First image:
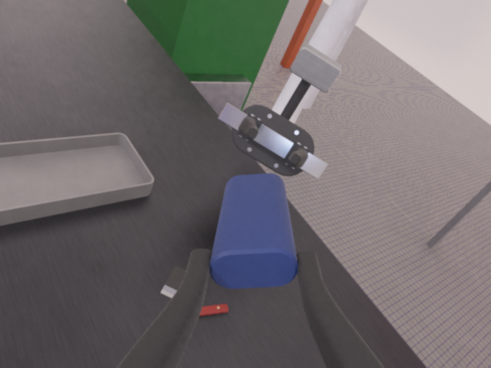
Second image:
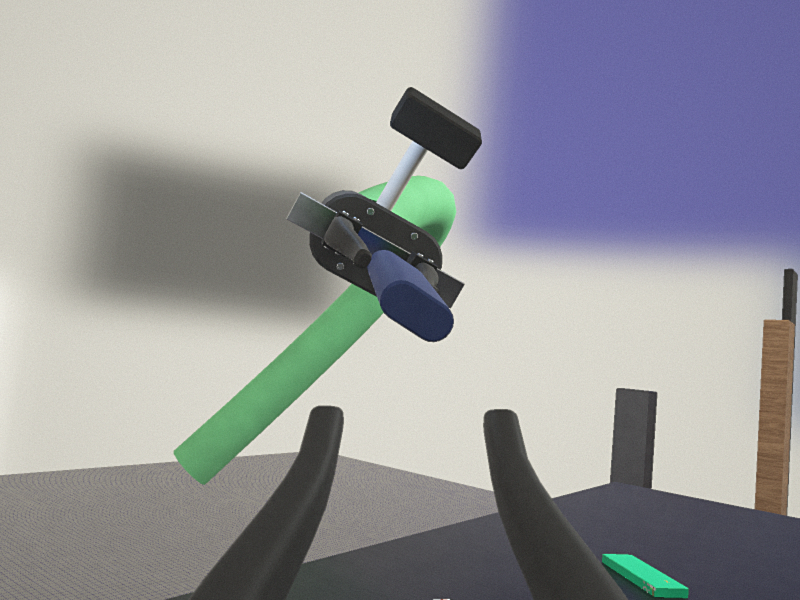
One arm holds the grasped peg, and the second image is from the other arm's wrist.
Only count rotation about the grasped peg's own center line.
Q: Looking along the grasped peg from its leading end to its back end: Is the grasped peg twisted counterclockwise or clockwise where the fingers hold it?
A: clockwise
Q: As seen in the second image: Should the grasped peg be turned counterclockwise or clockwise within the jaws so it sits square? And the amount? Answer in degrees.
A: 5 degrees counterclockwise
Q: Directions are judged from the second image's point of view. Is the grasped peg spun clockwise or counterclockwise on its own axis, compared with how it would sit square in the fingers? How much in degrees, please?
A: 5 degrees clockwise
